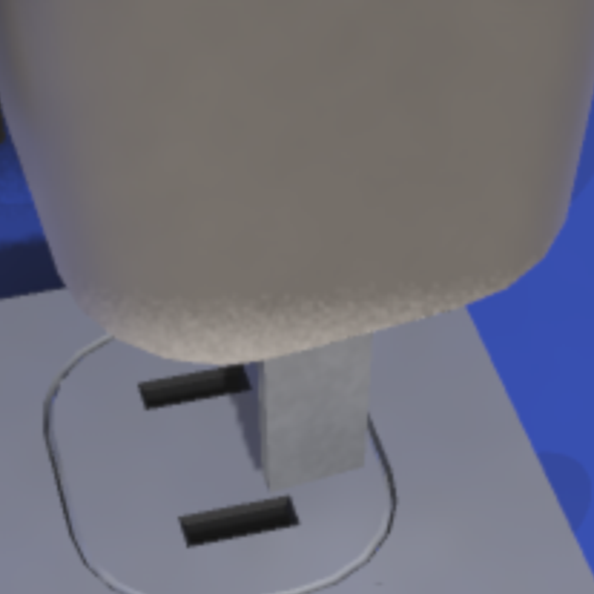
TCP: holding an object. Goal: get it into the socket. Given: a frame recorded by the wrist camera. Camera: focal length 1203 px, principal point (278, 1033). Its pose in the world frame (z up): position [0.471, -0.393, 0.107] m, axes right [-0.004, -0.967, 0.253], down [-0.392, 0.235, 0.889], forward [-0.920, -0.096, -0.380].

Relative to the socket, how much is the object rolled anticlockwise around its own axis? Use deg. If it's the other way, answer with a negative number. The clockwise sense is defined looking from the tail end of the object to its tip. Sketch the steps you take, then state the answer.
Across its tip, its midline runs from (236, 412) to (329, 387)
Matched to the socket, that would run from (236, 410) to (329, 389)
So it's rolled about 3° anticlockwise
So: 3
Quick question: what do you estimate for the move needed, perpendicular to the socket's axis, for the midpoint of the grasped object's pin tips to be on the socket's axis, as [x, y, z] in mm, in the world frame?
[0.0, 4.7, 0.3]
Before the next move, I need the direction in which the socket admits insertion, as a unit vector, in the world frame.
[-1.00, 0.00, 0.00]
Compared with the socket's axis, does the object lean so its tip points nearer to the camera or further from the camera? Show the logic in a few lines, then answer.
If it were straight, the object would be seen about 51° from end-on
It's seen about 45° from end-on
Its tail end leans 51 - 45 = 6° nearer to the camera, so its tip points further from the camera
So: Further
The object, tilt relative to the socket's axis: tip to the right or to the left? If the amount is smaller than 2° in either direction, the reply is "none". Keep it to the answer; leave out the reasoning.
none
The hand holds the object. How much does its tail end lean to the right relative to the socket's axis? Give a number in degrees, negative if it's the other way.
-1
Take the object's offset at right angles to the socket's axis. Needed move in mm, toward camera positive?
1.3 mm
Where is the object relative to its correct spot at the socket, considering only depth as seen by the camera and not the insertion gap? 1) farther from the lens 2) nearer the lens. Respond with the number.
1
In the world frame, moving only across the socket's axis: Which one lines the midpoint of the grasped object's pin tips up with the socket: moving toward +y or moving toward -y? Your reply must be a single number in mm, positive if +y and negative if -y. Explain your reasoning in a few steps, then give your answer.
Move to the right ≈ -4.5 mm, along [0.00, -0.97, 0.22]
Move further from the camera ≈ -1.3 mm, along [0.00, -0.22, -0.97]
y: -4.5 × -0.97 + -1.3 × -0.22 = 4.7 mm
So: 4.7
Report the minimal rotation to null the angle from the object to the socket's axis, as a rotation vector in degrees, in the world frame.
[0, 5, -2]
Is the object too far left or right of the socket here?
right
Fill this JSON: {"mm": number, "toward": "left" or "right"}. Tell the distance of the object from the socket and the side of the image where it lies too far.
{"mm": 4.5, "toward": "right"}
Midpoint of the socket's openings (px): (216, 451)
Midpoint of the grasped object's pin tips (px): (283, 399)
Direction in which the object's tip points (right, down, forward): [0.02, 0.30, 0.95]
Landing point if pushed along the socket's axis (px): (283, 435)
